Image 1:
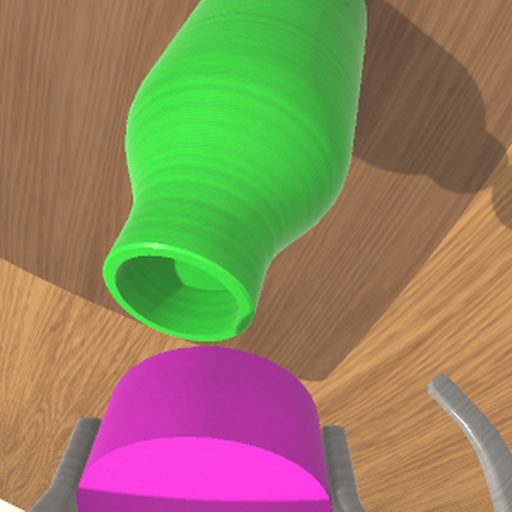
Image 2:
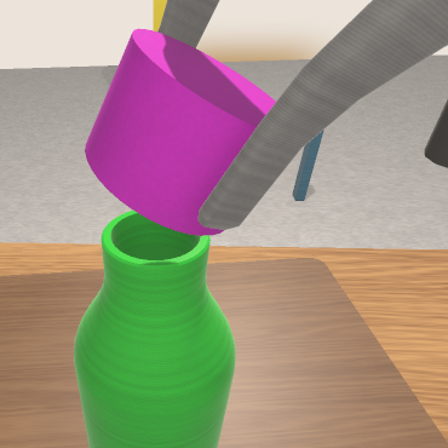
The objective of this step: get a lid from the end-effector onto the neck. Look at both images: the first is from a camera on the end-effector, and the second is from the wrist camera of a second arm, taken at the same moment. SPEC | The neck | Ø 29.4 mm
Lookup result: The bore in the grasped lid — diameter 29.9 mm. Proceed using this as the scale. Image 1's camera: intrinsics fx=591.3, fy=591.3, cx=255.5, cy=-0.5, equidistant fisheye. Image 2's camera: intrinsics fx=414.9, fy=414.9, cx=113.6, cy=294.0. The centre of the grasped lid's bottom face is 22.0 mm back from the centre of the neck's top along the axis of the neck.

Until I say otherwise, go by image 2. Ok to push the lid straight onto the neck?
No. Swing the lid's back end 27° to the left, pivoting on its leading end. Move the lid 0.9 mm to the left and 13.5 mm away from the viewer. Then guide it straight on.
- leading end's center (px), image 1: (212, 426)
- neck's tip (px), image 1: (175, 298)
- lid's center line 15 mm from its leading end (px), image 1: (206, 488)
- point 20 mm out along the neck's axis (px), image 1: (138, 387)
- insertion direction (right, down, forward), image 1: [0.21, -0.41, 0.89]
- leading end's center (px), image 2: (160, 181)
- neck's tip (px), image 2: (155, 233)
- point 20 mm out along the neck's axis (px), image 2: (156, 162)
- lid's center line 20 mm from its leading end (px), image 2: (213, 89)
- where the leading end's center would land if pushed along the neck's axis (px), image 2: (158, 264)
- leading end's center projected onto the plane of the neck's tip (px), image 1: (243, 325)
